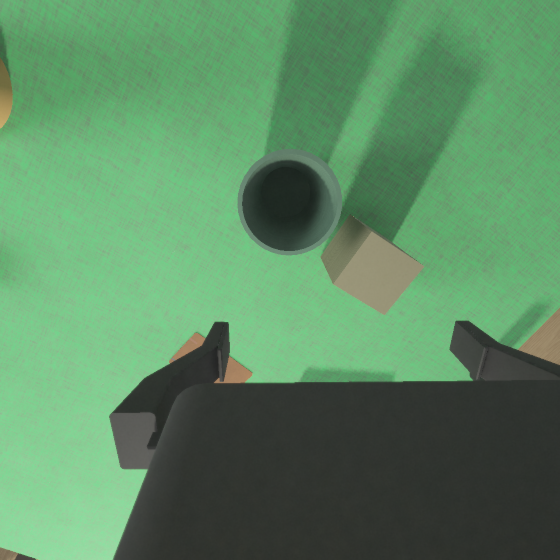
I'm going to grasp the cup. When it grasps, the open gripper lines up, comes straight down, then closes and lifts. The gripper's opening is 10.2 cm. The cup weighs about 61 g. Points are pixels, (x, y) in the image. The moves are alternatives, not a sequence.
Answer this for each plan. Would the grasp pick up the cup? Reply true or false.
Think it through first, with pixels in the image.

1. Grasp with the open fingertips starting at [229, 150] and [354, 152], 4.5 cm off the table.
Way in: clear.
The fingers overlap it by 4.0 cm from their tips.
They meet a corner or a slope.
That's too steep for friction to hold.
Answer: false

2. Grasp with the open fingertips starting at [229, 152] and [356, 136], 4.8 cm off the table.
Way in: clear.
The fingers overlap it by 3.7 cm from their tips.
They only catch its edge, so the first finger pushes it aside.
Answer: false

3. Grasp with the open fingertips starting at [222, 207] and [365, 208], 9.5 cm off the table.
Way in: clear.
Between the pads: nothing. They close 1.0 cm short of it.
Answer: false

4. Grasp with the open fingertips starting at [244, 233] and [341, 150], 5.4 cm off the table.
Way in: clear.
The fingers overlap it by 3.1 cm from their tips.
Width at the pads: 7.4 cm
Once gripped, the pads press on it about 10° from head-on.
Weight: about 61 g
Center of mass: [287, 197], 0.3 cm horizontally from the middle of where it's gripped
The pads can hold that.
Answer: true

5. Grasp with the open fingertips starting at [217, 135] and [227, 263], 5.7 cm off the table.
Way in: clear.
Between the pads: nothing. They close 0.7 cm to the side of it.
Answer: false
